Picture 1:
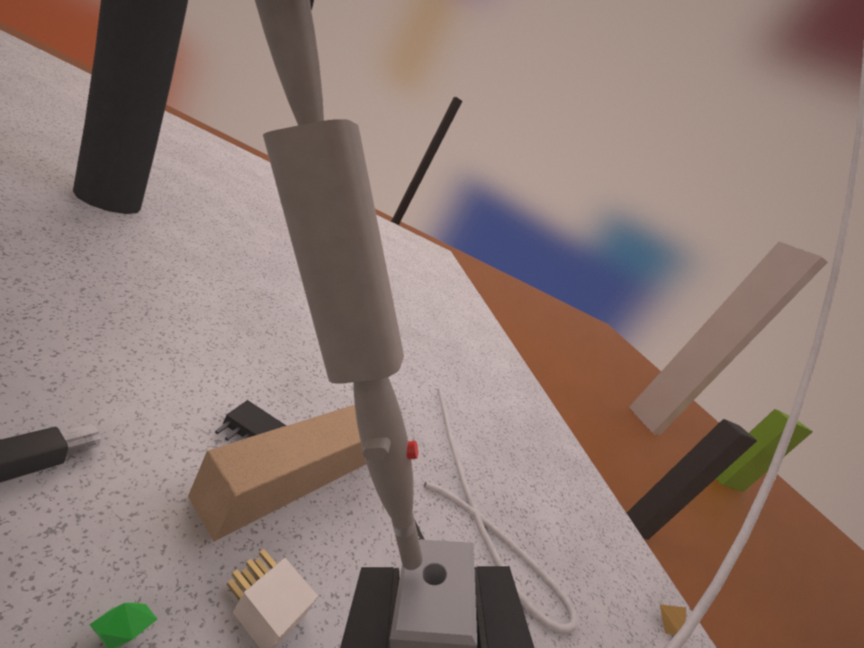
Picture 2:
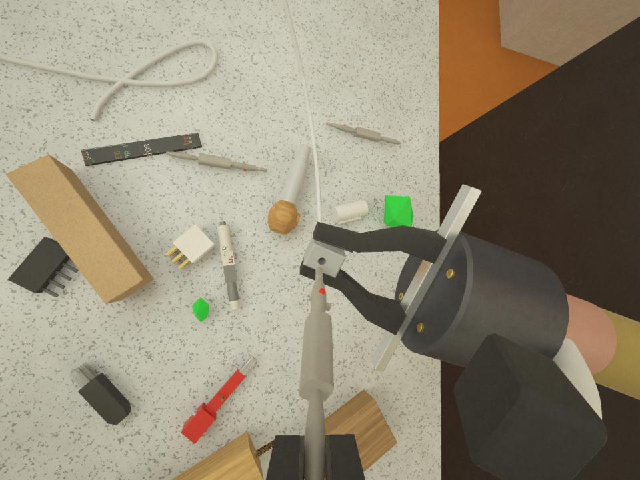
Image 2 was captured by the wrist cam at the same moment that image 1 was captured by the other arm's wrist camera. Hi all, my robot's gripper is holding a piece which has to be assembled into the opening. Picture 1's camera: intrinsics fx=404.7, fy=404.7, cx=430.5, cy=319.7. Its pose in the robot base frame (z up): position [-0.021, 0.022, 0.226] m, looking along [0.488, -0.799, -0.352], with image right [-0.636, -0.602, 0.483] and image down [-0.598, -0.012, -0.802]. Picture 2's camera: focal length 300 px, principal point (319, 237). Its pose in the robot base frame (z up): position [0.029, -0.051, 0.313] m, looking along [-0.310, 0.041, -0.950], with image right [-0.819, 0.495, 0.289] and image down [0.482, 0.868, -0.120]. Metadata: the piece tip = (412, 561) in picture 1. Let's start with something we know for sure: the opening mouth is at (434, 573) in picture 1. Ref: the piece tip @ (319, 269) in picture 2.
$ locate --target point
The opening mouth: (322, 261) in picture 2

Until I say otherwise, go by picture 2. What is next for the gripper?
Tilt the piece's rear end 3° right and 9° towards the camera, pivoting on its tip. Move the piece 1.7 mm right and 3.3 mm towards the camera. Then guide it straight in.
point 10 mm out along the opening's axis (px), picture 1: (434, 526)
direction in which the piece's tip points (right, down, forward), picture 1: [0.16, 0.94, 0.31]
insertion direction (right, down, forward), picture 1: [0.00, 0.96, 0.29]
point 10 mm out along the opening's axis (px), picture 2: (322, 269)
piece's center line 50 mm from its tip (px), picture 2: (317, 348)
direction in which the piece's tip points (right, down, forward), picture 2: [0.01, -0.46, 0.89]
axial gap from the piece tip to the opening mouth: 2.6 mm
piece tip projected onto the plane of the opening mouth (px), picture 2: (319, 267)
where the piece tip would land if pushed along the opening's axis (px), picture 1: (412, 573)
